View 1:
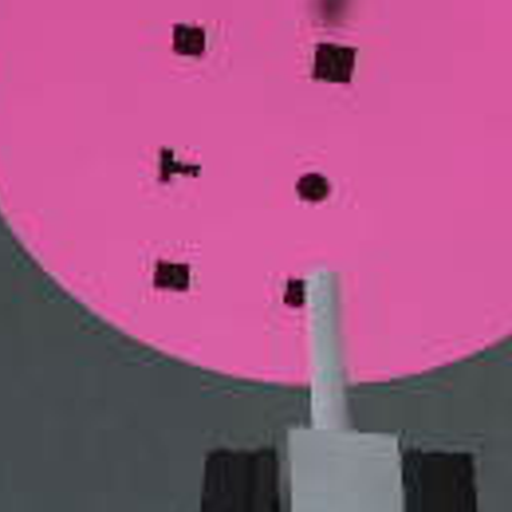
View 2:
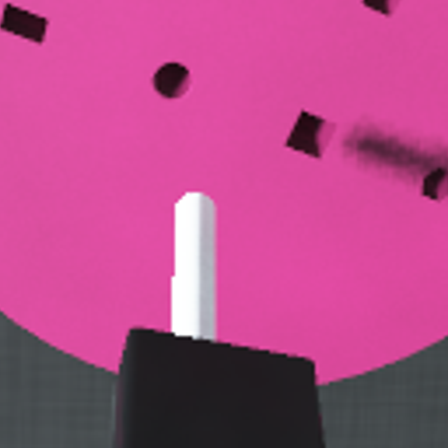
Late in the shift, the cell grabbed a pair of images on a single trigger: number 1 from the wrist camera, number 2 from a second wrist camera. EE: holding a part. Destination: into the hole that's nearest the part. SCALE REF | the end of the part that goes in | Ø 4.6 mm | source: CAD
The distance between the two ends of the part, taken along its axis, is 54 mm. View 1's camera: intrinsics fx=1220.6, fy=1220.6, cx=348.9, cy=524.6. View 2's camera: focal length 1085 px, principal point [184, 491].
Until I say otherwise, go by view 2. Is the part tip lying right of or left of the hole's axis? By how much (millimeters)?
3 mm right
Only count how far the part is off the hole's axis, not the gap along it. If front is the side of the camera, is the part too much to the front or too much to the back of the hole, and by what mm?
Too much to the back, 2 mm.
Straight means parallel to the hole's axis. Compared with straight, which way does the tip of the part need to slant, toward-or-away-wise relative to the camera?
Away from the camera
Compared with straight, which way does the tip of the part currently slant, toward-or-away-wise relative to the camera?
Toward the camera
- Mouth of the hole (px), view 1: [313, 187]
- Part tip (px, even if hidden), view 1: [321, 278]
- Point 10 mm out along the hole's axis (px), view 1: [311, 225]
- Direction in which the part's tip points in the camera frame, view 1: [-0.06, -0.75, 0.66]
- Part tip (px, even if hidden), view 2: [195, 207]
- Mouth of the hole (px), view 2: [173, 81]
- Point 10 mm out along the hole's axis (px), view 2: [172, 117]
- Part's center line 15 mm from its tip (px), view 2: [194, 287]
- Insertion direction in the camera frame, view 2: [0.00, -0.72, 0.69]
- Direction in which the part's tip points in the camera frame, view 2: [0.02, -0.76, 0.65]
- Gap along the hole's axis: 27 mm
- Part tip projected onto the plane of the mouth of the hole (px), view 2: [194, 99]
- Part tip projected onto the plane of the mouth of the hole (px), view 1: [324, 168]
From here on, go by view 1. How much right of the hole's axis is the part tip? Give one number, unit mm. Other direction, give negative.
2
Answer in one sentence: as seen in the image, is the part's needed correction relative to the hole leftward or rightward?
Its needed correction is leftward.
